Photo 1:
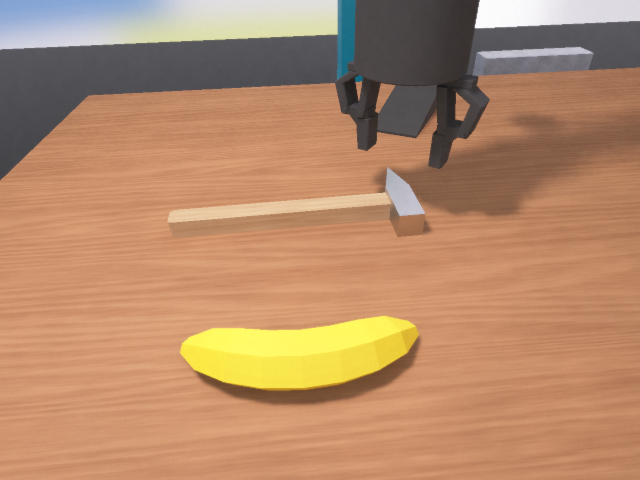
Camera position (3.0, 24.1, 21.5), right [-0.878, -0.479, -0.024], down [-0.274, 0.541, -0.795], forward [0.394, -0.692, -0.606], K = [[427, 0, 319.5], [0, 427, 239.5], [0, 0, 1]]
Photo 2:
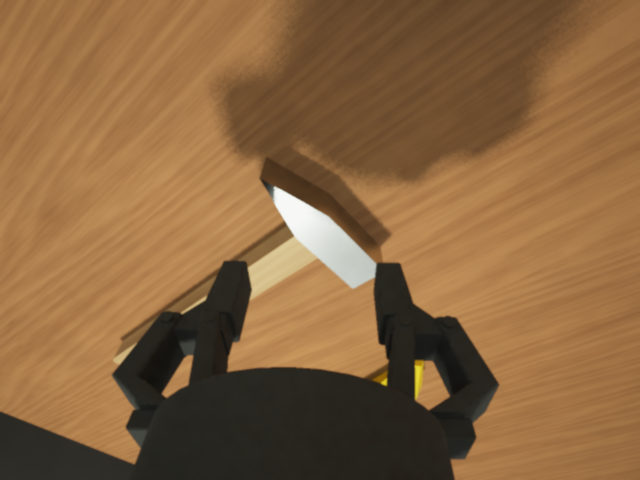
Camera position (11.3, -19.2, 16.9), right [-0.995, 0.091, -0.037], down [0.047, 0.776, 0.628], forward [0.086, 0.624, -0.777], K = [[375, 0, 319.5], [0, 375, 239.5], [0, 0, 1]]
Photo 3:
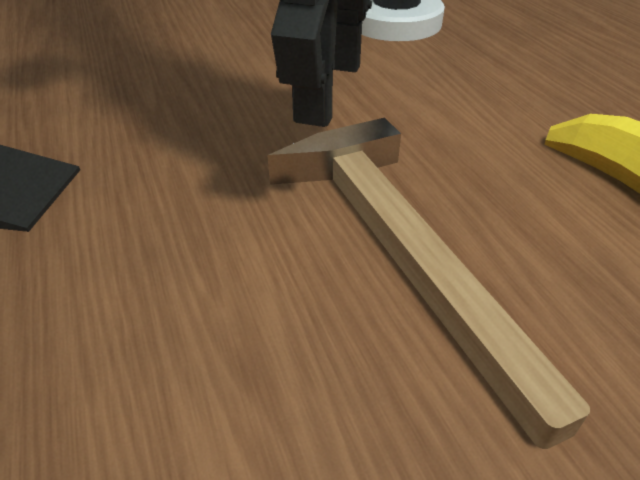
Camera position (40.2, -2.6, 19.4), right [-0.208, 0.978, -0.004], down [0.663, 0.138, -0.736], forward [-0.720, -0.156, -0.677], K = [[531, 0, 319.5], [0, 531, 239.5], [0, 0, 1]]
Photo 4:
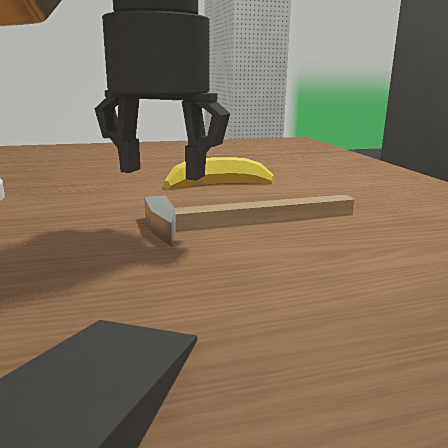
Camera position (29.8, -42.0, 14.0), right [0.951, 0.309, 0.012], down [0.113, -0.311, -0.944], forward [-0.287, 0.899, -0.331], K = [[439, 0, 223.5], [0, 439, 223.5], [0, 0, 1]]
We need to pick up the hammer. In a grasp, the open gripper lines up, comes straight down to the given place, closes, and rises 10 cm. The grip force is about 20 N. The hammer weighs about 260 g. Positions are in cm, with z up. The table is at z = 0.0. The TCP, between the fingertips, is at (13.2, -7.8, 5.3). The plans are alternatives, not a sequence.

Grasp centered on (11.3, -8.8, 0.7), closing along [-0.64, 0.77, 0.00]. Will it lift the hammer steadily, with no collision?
No.

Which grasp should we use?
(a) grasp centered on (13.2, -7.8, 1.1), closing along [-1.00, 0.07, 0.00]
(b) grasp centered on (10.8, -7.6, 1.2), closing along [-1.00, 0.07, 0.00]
(a)

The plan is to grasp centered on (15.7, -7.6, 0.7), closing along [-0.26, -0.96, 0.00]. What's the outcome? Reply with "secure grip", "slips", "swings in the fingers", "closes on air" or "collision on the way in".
collision on the way in

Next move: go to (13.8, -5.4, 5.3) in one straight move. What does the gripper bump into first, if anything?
Nothing
